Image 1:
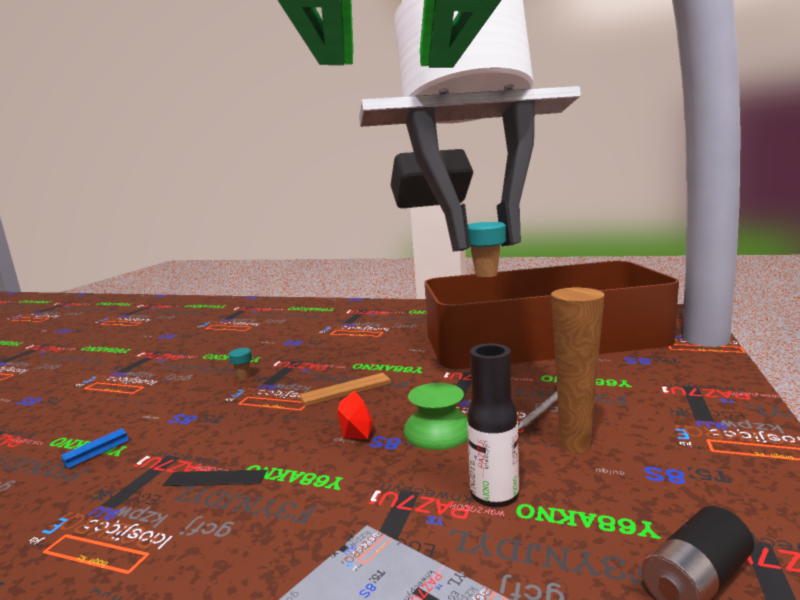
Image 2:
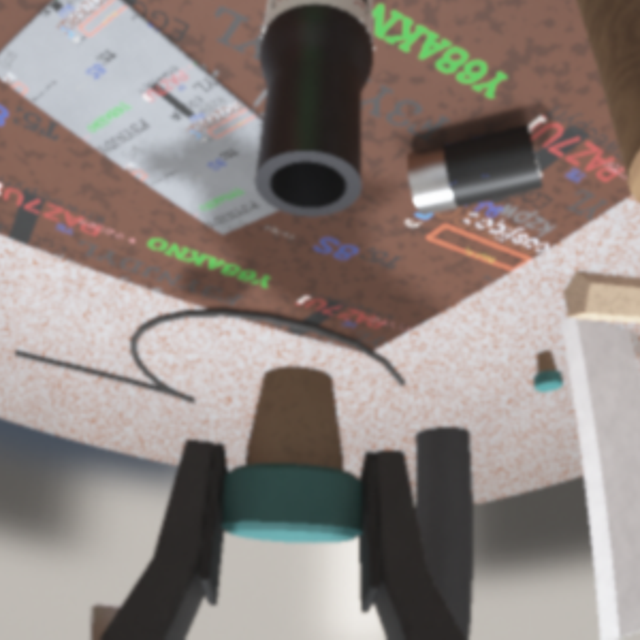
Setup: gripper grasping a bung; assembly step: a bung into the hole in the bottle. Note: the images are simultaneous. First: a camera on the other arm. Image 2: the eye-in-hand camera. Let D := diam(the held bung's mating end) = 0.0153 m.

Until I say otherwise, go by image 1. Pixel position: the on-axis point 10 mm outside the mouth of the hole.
(489, 333)

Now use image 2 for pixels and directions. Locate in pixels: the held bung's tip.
(298, 378)

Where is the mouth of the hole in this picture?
(308, 185)

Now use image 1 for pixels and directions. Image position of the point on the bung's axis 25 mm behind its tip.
(484, 228)

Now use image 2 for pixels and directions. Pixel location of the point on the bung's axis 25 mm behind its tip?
(291, 524)

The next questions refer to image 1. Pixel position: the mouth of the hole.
(490, 350)

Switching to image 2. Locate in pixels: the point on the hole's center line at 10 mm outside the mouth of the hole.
(305, 226)

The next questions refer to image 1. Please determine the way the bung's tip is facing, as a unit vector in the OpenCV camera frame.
[0.08, 0.96, 0.27]

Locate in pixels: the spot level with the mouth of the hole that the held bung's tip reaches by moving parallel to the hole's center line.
(488, 349)

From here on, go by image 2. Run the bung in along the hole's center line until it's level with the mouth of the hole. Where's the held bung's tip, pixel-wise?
(309, 177)

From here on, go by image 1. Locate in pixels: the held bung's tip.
(486, 274)

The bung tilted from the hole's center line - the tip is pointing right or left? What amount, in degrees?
0 degrees
